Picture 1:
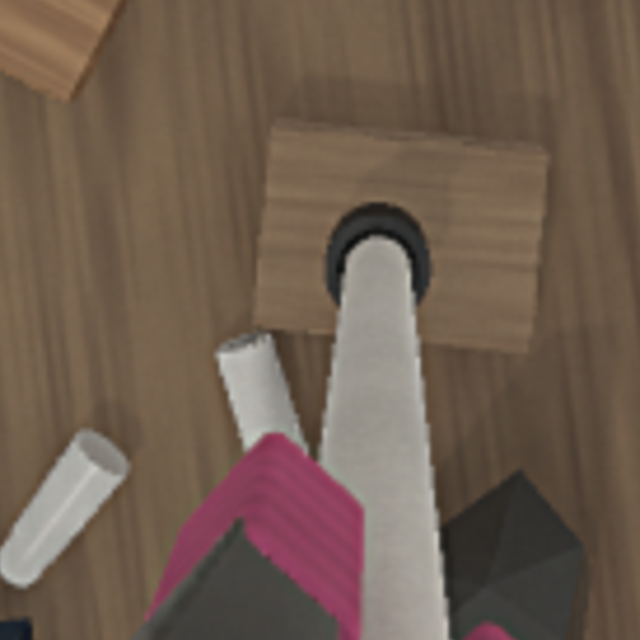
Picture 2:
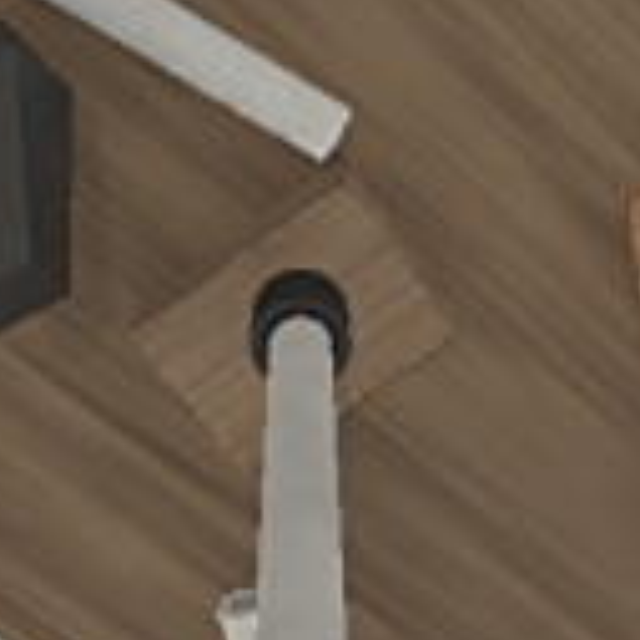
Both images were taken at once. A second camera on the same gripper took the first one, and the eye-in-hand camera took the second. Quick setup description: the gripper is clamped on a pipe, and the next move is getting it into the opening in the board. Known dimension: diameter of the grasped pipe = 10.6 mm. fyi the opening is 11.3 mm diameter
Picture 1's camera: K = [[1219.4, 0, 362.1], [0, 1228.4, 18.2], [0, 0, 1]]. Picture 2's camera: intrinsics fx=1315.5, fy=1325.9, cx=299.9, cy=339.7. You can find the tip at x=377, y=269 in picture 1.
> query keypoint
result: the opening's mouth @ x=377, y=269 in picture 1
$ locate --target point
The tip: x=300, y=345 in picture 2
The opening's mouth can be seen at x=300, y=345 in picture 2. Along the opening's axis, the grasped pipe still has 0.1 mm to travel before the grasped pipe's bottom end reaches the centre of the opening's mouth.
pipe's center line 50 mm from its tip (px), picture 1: x=376, y=355
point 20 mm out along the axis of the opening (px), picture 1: x=377, y=298
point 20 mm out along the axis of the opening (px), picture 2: x=300, y=397
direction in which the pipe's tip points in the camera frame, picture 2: [0.00, -0.41, 0.91]
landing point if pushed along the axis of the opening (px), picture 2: x=300, y=345
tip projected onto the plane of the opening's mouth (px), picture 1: x=377, y=269

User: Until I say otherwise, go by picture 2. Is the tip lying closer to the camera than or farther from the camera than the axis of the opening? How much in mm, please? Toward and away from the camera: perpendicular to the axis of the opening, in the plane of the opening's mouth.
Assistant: 0.0 mm
